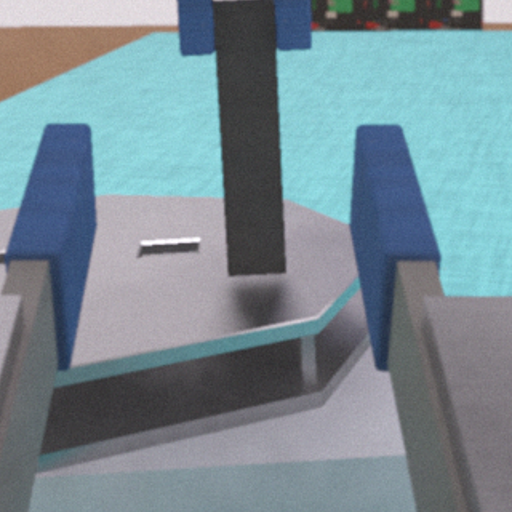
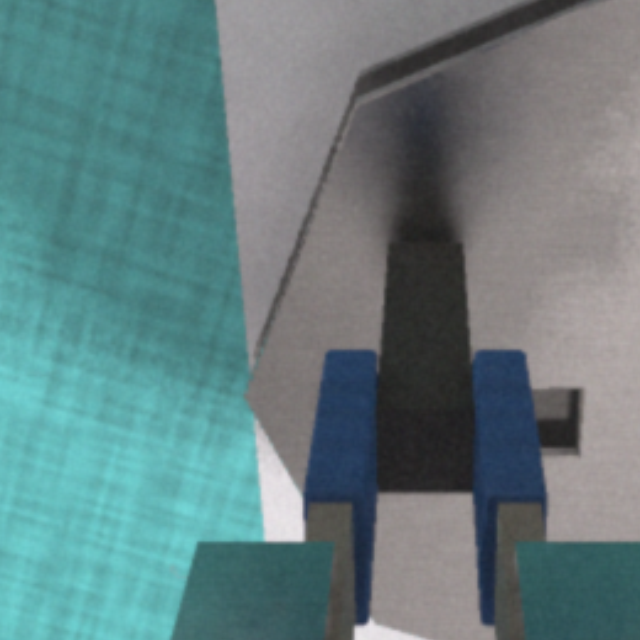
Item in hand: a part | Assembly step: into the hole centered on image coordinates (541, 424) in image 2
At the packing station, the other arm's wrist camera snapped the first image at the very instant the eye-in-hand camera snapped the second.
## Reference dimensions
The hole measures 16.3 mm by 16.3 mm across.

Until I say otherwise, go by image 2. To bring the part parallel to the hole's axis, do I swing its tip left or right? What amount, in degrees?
0°
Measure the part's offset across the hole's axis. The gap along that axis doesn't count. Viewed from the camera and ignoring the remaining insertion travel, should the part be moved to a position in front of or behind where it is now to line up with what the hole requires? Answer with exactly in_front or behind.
behind
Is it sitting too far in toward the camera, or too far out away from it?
Too far in toward the camera
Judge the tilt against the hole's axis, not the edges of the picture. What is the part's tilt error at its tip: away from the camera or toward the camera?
The tip is off by 2° away from the camera.
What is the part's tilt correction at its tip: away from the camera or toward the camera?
The tip needs 2° toward the camera.
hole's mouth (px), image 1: (168, 248)
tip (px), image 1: (256, 266)
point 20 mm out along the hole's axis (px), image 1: (163, 178)
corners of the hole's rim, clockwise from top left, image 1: (141, 242), (198, 238), (197, 253), (137, 257)
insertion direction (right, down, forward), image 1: [0.06, 0.98, 0.21]
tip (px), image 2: (425, 277)
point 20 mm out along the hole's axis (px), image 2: (549, 477)
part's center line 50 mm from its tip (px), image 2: (425, 401)
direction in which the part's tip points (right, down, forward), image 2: [0.00, -0.49, 0.87]
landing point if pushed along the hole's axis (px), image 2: (425, 270)
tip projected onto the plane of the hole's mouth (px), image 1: (257, 278)
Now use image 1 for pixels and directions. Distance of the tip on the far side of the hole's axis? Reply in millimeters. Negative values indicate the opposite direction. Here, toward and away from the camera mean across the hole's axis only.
-35.8
